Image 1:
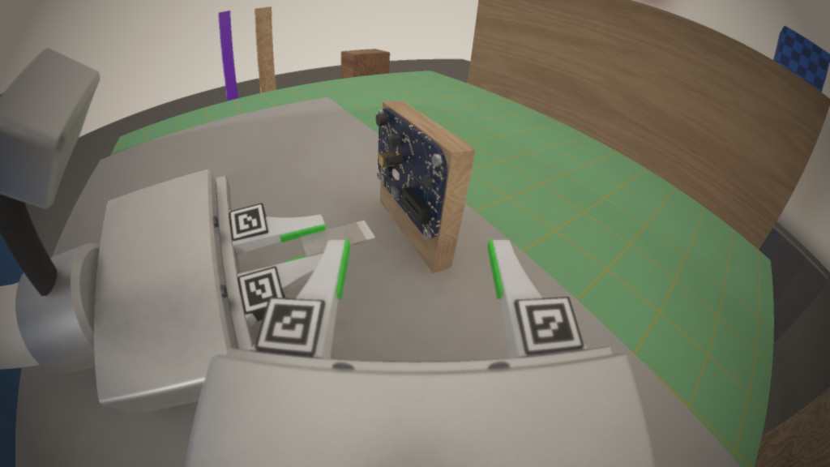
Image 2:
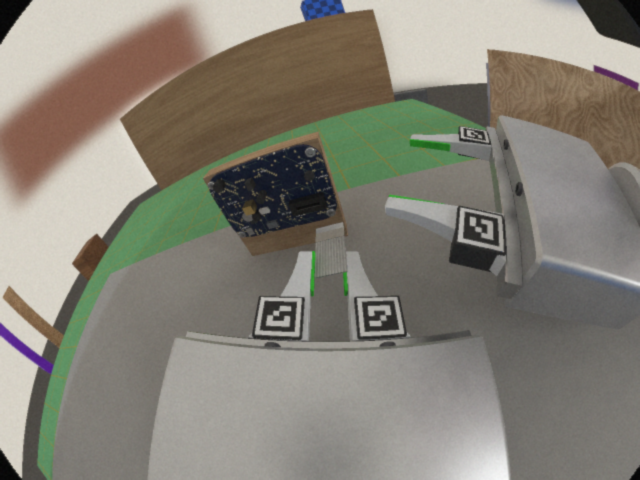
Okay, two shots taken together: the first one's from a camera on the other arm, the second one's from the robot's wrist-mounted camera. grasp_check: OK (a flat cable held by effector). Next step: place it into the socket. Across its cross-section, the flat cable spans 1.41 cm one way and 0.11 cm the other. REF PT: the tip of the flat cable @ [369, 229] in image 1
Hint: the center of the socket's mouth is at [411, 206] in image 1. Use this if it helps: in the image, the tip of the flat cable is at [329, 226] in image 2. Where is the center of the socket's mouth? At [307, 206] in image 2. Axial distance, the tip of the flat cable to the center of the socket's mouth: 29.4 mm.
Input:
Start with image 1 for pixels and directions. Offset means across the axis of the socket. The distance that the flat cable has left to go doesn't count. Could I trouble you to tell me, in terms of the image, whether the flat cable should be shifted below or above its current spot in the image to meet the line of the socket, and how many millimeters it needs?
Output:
Above, 6.2 mm
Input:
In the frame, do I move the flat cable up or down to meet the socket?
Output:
up
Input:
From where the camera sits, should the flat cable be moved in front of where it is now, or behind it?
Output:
behind
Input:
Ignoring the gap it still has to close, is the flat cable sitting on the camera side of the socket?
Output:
Yes
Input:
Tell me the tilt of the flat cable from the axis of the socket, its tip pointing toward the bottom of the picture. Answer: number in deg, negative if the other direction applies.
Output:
0
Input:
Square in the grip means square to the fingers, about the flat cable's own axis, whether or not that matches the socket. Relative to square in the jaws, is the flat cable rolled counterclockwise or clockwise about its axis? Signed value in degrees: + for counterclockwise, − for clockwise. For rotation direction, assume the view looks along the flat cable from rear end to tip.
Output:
18
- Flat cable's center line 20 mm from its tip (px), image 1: [327, 240]
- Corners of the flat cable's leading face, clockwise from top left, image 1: [364, 220], [375, 237], [375, 239], [364, 222]
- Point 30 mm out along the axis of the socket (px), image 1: [357, 219]
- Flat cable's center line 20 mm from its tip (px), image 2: [330, 255]
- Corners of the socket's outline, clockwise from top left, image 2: [296, 208], [318, 202], [319, 205], [297, 210]
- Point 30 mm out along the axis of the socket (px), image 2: [304, 239]
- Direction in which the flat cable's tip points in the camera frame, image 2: [0.00, -0.70, 0.72]
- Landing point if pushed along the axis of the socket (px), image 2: [328, 195]
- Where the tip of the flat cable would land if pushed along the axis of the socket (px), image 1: [425, 215]
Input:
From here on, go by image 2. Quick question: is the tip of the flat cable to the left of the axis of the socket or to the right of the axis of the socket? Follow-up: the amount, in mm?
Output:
Right, 12.5 mm
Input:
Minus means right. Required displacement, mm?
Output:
12.5 mm
